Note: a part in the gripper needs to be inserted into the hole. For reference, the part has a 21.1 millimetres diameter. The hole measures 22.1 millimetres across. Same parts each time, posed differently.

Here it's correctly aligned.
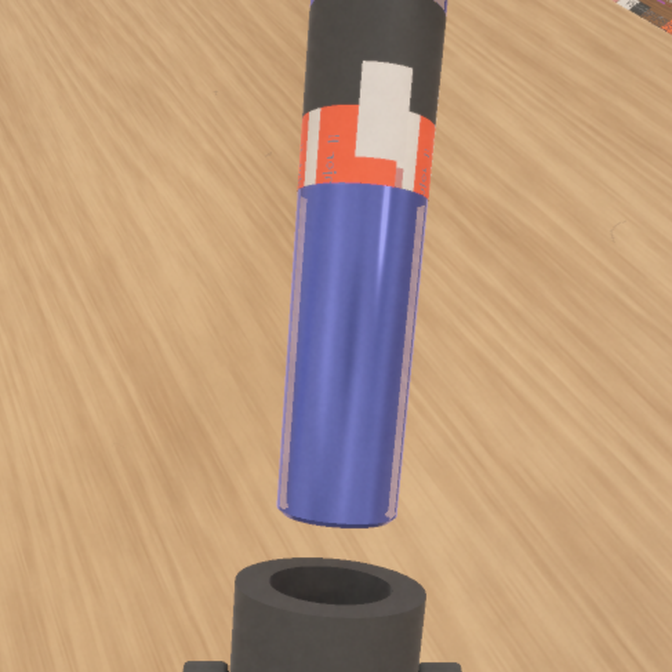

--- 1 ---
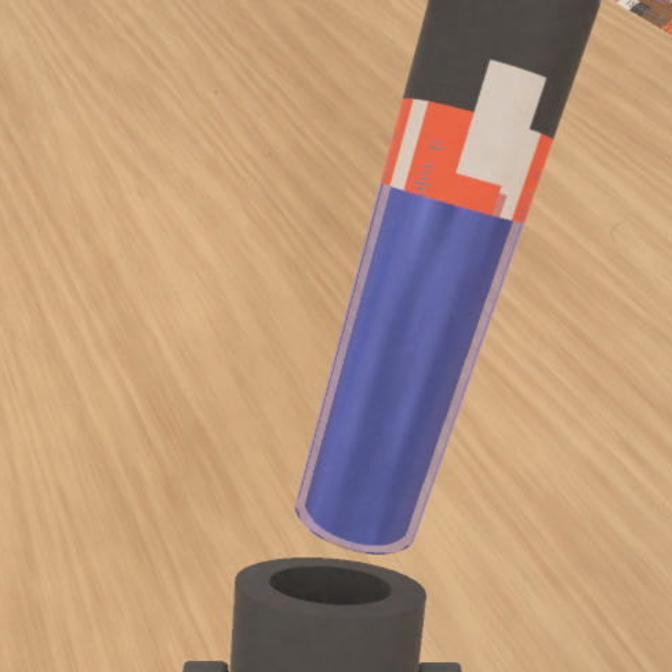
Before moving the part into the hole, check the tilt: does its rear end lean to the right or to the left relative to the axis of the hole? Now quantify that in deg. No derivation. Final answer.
right, 11°

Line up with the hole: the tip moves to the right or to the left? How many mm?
left, 3 mm
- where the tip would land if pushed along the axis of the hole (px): (347, 592)

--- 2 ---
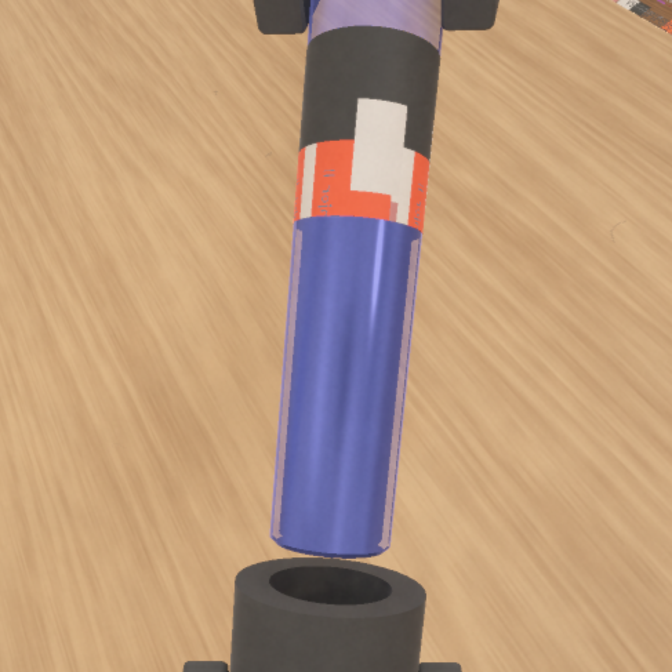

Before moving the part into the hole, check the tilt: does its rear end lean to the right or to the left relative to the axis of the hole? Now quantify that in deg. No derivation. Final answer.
0°

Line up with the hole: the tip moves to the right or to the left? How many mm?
right, 1 mm
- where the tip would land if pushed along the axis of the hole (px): (326, 586)

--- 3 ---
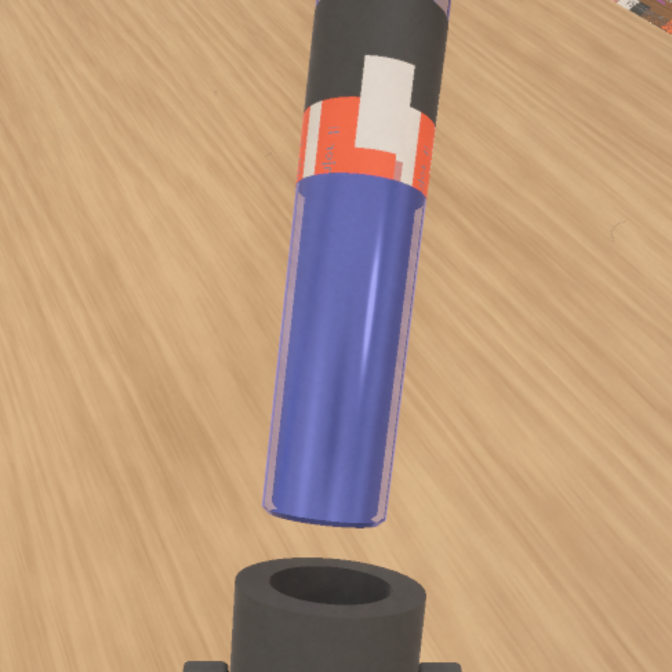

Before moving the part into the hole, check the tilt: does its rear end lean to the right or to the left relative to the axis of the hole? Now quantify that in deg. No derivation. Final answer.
right, 2°

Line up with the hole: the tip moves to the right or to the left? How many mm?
right, 2 mm
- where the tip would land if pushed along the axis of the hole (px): (317, 592)

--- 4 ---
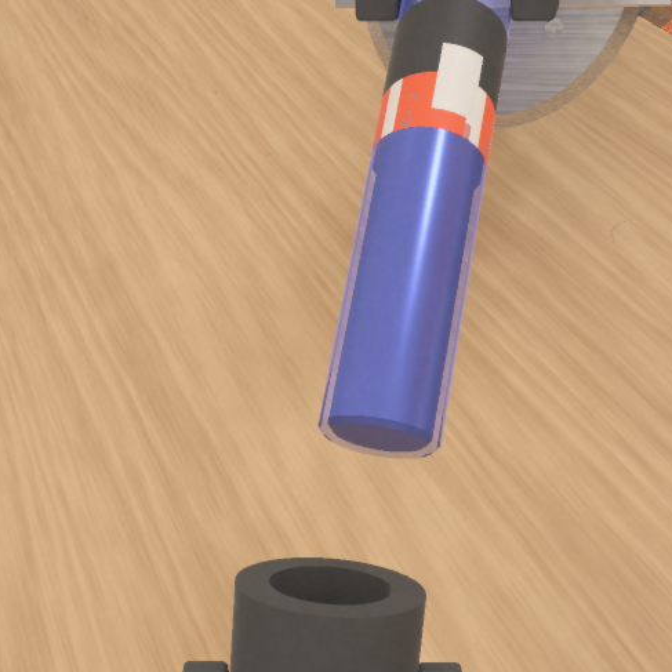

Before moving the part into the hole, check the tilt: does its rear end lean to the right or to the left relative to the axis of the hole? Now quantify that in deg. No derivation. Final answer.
right, 5°

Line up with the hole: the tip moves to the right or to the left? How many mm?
left, 6 mm
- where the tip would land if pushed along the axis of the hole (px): (364, 589)

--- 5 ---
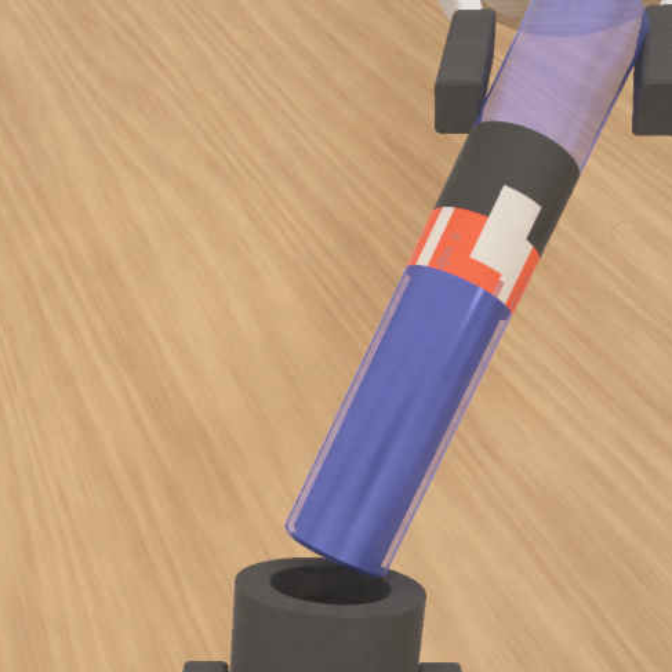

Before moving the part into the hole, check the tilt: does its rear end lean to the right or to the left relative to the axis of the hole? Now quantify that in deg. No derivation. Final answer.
right, 21°
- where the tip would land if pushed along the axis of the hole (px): (331, 572)

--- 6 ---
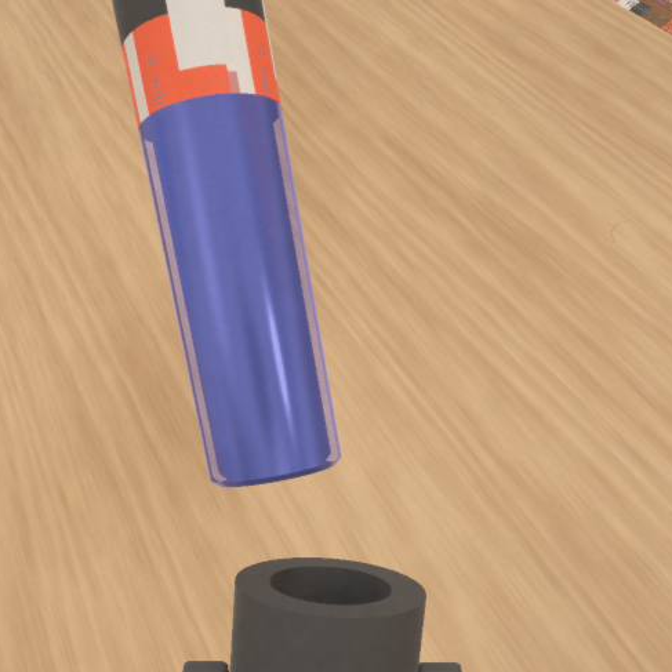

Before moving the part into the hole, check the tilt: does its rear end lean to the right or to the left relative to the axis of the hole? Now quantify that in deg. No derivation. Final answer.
left, 14°

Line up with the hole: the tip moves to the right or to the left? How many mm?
right, 10 mm
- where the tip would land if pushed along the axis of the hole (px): (268, 600)

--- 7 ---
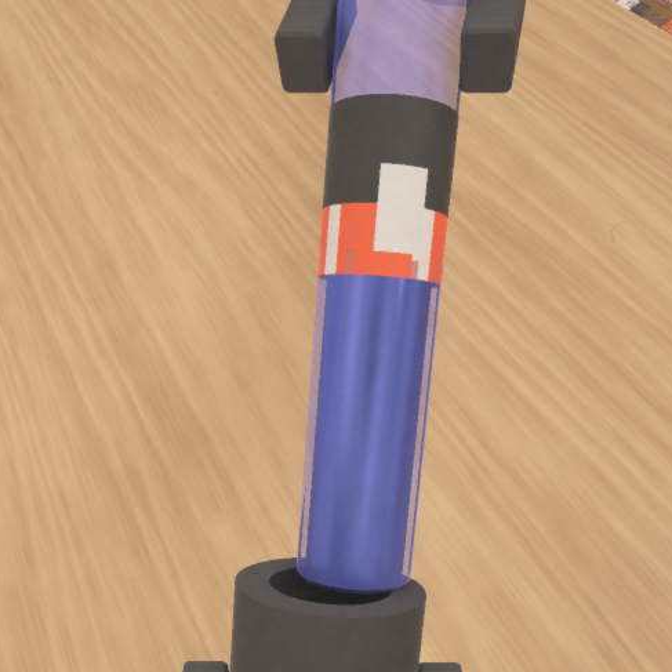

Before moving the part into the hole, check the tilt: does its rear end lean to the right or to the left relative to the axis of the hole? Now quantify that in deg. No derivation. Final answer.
0°

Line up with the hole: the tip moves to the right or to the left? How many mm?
left, 4 mm
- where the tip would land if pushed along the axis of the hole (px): (352, 577)
